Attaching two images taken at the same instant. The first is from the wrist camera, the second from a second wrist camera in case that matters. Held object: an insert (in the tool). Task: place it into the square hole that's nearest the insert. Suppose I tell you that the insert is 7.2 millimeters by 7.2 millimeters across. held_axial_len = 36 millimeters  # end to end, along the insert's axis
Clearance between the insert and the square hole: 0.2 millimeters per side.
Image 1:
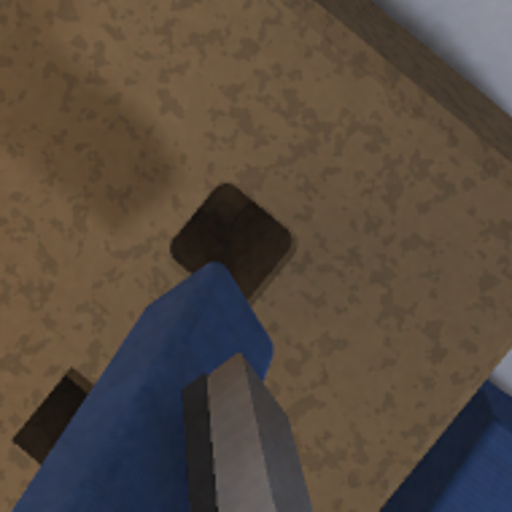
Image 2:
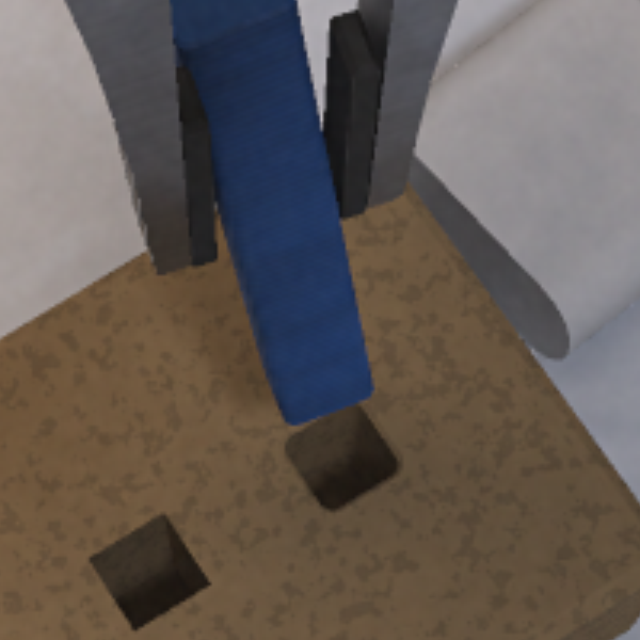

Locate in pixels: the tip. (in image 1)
(208, 331)

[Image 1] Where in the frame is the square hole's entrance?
(231, 247)

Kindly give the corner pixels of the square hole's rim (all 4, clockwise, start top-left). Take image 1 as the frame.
(224, 179), (299, 240), (238, 315), (163, 253)

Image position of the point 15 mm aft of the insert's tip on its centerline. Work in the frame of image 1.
(159, 426)

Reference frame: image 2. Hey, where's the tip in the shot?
(318, 379)

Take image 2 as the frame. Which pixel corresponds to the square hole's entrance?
(341, 454)

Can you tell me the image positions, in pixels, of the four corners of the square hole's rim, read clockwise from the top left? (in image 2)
(278, 441), (355, 395), (404, 466), (327, 513)

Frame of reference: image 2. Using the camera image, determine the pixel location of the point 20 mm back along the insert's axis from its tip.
(271, 187)

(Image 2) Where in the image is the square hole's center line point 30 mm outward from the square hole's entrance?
(362, 279)

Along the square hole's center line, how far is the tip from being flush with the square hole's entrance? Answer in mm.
12 mm

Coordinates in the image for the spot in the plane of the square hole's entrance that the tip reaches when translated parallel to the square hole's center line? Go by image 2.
(313, 441)

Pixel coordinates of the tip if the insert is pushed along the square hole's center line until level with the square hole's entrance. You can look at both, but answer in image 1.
(198, 242)

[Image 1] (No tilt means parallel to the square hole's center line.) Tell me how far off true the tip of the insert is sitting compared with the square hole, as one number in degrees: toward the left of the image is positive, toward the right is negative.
-13°

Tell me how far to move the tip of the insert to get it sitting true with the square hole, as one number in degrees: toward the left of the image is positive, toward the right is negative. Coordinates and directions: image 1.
13°

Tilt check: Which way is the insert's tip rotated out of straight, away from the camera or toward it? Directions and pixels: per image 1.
The tip is rotated 12° away from the camera.

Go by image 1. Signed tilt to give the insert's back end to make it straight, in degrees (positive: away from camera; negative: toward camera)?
+12°

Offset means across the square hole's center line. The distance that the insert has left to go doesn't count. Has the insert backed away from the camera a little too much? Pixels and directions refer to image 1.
No

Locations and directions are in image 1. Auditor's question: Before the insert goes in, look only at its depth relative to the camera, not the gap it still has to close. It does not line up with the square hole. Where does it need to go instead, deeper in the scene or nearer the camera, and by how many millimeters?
Deeper in the scene, 1 mm

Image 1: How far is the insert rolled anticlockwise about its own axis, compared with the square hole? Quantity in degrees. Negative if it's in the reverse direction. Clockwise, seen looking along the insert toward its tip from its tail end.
-14

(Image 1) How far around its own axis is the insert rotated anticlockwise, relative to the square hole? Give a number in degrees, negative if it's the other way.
-14

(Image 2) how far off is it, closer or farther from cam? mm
farther, 1 mm
